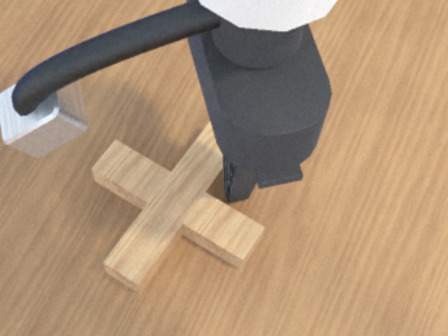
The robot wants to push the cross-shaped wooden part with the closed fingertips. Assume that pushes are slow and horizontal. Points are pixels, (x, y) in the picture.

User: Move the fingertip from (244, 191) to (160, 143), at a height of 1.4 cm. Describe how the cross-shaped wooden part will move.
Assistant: It slides, and turns counterclockwise by about 45° (seen from above).
